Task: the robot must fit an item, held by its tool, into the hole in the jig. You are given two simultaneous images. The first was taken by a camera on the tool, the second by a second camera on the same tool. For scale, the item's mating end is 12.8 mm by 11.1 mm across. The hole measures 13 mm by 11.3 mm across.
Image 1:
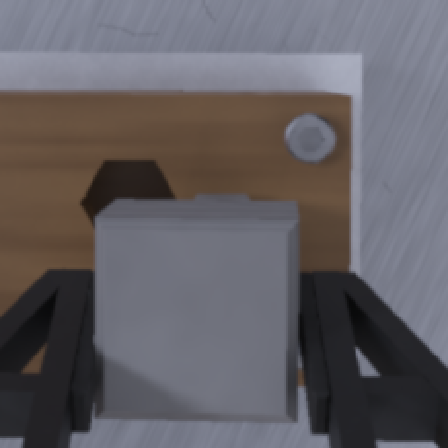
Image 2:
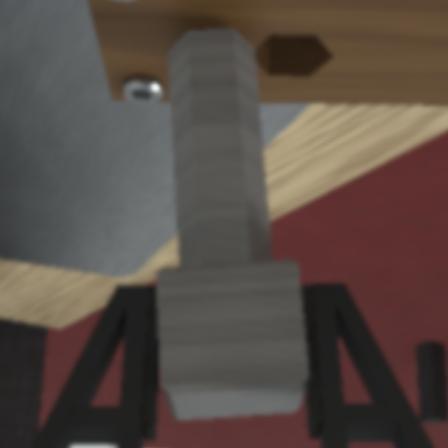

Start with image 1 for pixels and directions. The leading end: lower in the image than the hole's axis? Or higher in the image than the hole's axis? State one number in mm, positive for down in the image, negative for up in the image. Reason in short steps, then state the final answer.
Leading end at (221, 236), hole at (129, 203)
Gap along the axis ≈ 2.1 mm
Pushed straight in, it lands at (221, 234)
Its miss has a component of 31.3 px down in the image
Scale that way ≈ 7.65 px/mm
Offset = 31.3 / 7.65 = 4.1 mm
=> +4.1

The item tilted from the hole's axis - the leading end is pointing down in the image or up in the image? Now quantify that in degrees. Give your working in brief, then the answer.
Leading end at (221, 236)
50 mm back along its center line: (197, 316)
If it were straight, that would be at (243, 314)
The difference has a component of 2.0 px down in the image
At about 11.17 px/mm, that's 2.0 / 11.17 = 0.2 mm
Its back end leans asin(0.2 / 50) = 0° that way
=> 0°

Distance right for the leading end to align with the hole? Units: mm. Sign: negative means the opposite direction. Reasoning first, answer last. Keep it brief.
Leading end at (221, 236), hole at (129, 203)
Gap along the axis ≈ 2.1 mm
Pushed straight in, it lands at (221, 234)
Its miss has a component of 91.6 px right
Scale that way ≈ 7.68 px/mm
Offset = 91.6 / 7.68 = 11.9 mm
=> -11.9

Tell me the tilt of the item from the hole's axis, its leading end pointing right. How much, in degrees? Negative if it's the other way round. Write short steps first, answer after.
Leading end at (221, 236)
50 mm back along its center line: (197, 316)
If it were straight, that would be at (243, 314)
The difference has a component of 45.8 px left
At about 11.25 px/mm, that's 45.8 / 11.25 = 4.1 mm
Its back end leans asin(4.1 / 50) = 5° that way, so its leading end points right
=> +5
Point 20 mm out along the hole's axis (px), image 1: (123, 222)
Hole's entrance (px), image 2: (291, 56)
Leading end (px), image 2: (211, 52)
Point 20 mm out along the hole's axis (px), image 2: (292, 176)
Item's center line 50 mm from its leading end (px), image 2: (234, 385)
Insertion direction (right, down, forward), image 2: [0.01, -0.95, 0.30]
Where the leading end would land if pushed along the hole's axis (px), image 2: (211, 39)

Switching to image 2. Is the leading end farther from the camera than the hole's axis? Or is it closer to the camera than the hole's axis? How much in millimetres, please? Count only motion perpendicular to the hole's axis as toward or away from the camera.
Closer, 4.1 mm

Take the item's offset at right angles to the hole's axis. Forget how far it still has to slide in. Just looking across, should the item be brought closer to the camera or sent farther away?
farther away
